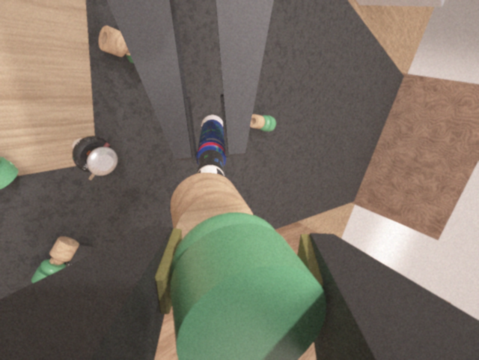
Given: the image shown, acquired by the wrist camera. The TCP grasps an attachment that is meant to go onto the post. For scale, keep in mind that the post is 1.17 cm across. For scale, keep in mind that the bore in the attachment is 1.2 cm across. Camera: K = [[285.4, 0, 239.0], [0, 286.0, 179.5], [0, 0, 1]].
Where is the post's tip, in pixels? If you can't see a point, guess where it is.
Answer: (210, 181)
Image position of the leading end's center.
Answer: (205, 203)
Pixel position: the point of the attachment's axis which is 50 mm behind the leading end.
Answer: (250, 316)
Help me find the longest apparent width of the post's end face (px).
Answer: 19 px
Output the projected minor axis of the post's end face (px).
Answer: 17 px
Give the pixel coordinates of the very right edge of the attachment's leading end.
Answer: (237, 202)
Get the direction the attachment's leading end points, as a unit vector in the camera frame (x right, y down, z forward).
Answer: [-0.28, -0.36, 0.89]
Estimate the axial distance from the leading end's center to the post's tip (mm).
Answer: 18.7 mm
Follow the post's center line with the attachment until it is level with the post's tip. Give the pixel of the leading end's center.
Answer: (206, 180)
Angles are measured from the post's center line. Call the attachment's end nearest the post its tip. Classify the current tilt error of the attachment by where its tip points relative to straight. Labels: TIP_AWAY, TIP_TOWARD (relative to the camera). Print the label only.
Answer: TIP_AWAY
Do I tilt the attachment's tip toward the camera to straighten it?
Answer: Yes.
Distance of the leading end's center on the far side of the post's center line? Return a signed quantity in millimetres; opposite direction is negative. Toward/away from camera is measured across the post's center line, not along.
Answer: -0.5
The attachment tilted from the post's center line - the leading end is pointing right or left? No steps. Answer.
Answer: left
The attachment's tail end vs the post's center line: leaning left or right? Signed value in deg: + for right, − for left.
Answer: +12
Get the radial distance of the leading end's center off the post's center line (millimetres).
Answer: 1.6 mm
